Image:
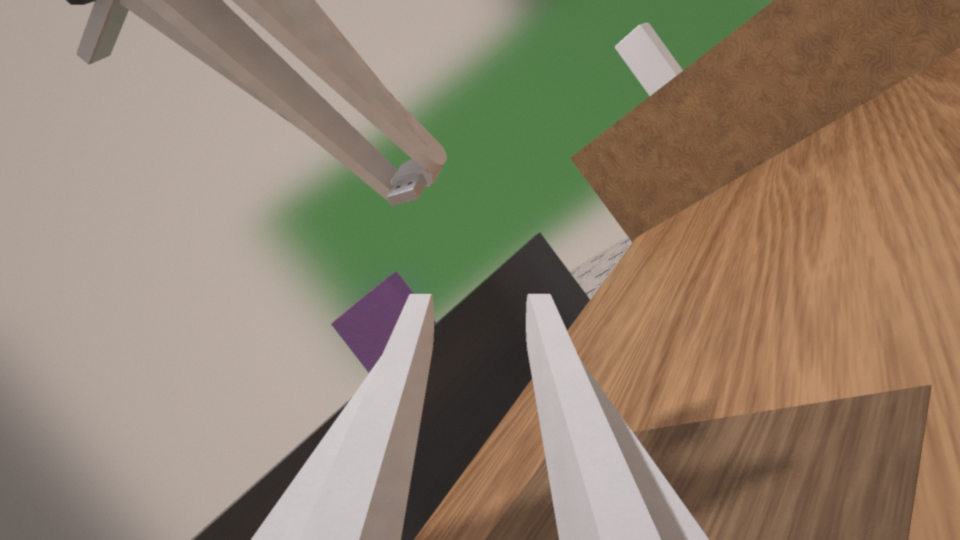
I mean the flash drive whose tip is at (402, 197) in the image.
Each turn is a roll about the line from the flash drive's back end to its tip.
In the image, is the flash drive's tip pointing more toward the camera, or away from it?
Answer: Toward
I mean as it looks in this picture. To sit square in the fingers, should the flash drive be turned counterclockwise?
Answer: Yes
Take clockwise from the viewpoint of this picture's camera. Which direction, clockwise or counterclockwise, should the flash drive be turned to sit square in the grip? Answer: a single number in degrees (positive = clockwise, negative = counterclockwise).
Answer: -23
